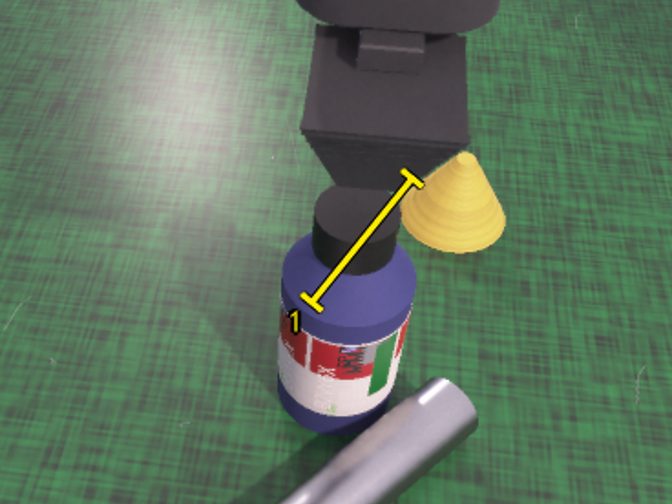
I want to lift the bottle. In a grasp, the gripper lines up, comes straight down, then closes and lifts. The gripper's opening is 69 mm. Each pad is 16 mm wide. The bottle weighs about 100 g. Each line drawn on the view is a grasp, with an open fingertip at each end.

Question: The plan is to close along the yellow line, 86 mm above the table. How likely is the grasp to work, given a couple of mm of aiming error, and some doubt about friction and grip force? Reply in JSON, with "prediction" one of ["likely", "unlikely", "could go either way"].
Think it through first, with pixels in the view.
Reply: Open fingertips: [311, 302] and [412, 178]
Way in: clear.
The fingers overlap it by 16 mm from their tips.
Width at the pads: 28 mm
Once gripped, the pads press on it head-on.
Weight: about 100 g
Center of mass: [342, 321], 1 mm horizontally from the middle of where it's gripped
The pads can hold that.
Answer: {"prediction": "likely"}
